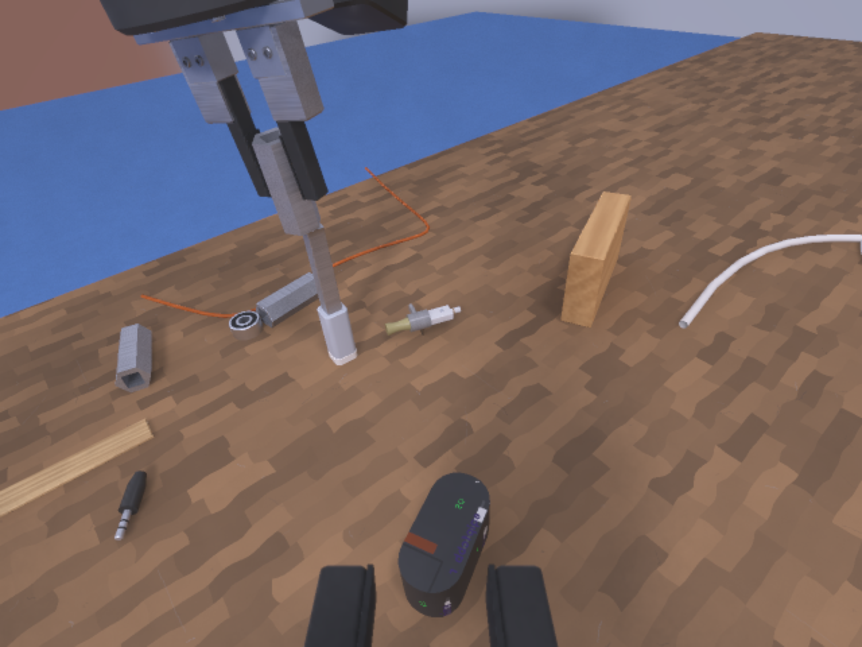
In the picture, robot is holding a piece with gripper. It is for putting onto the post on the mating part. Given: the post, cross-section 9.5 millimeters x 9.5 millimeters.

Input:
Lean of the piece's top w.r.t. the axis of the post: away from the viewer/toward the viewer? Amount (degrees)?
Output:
3 deg toward
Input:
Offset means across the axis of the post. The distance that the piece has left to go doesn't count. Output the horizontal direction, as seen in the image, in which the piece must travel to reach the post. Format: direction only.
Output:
right
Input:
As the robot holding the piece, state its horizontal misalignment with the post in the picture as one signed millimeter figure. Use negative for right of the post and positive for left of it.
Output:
+4 mm
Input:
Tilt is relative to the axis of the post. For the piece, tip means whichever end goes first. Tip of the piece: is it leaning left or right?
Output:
Right.
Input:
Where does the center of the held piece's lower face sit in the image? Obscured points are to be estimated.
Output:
(303, 225)
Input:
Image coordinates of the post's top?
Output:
(312, 226)
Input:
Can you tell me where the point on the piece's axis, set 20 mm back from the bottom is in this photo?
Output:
(291, 189)
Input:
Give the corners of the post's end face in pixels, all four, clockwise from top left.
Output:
(299, 226), (316, 220), (324, 226), (307, 233)
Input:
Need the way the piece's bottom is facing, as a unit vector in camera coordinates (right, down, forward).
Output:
[0.11, 0.72, 0.69]
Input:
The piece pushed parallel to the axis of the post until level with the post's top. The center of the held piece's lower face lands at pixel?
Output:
(304, 231)
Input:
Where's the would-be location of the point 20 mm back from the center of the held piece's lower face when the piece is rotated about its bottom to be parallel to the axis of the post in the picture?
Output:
(293, 188)
